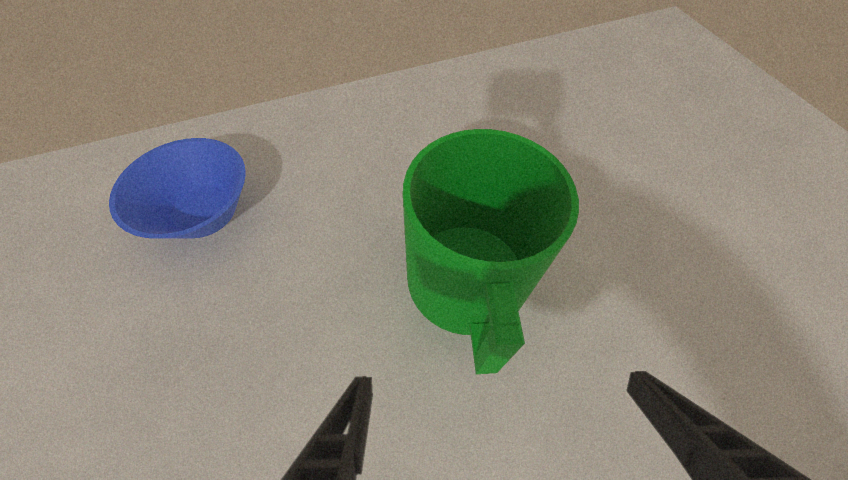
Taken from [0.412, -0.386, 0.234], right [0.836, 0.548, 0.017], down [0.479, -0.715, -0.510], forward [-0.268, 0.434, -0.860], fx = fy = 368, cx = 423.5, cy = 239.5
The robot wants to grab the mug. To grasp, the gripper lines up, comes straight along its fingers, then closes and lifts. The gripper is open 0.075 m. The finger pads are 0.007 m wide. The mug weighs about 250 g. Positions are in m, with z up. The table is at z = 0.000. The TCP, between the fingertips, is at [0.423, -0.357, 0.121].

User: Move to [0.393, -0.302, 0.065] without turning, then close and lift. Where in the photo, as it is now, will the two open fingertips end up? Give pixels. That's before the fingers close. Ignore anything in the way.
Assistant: [404, 274] and [551, 272]

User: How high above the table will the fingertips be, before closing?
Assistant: 0.065 m

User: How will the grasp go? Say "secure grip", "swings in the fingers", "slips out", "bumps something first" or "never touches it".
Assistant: secure grip

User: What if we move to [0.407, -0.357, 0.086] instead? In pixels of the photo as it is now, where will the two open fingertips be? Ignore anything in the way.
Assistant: [348, 377] and [543, 373]

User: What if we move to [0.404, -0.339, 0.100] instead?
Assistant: [368, 324] and [568, 321]

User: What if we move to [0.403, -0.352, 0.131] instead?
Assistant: [323, 321] and [584, 317]

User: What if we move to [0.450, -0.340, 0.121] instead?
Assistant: [484, 390] and [738, 385]
